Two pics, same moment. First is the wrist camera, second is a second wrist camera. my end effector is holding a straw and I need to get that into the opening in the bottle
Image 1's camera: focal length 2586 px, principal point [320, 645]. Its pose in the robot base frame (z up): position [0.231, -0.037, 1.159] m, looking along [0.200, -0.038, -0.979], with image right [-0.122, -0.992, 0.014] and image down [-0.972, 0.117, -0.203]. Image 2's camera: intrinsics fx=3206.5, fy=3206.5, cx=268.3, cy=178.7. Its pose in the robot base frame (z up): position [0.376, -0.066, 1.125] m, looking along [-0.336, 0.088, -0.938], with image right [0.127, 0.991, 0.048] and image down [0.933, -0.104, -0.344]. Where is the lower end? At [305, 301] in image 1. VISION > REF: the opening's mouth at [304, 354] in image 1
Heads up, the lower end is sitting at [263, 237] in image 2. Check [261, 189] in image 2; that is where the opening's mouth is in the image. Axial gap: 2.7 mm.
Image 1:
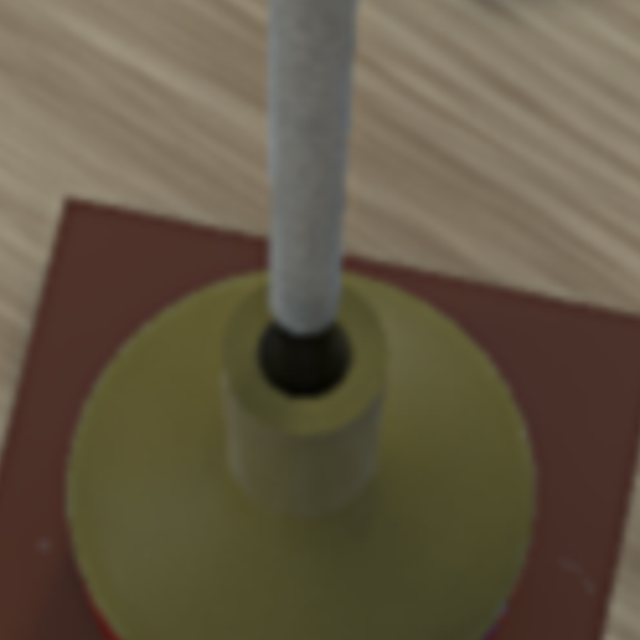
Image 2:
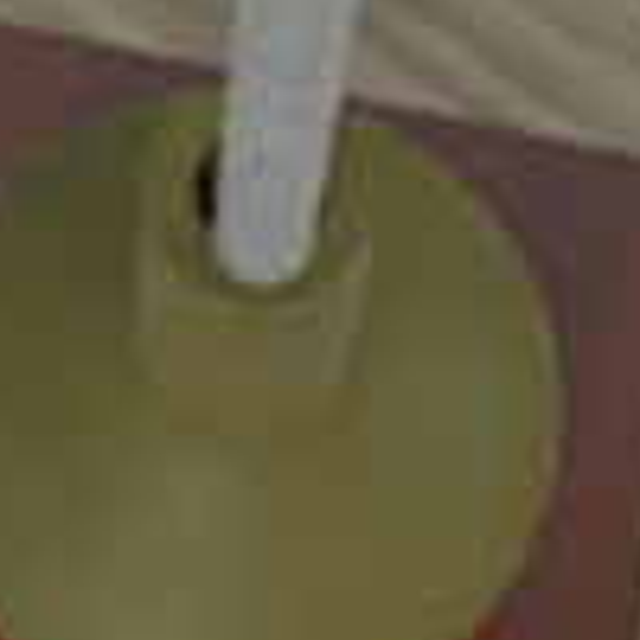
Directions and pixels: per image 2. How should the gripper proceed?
Shift the straw 4 mm away from the camera. Then push it straight in.
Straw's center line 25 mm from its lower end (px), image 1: [307, 201]
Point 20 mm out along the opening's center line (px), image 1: [306, 281]
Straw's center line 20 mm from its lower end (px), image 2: [279, 125]
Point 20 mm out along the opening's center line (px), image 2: [276, 74]
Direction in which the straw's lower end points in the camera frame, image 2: [-0.05, 0.34, 0.94]
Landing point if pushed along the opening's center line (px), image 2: [261, 250]
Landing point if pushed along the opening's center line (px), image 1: [304, 311]
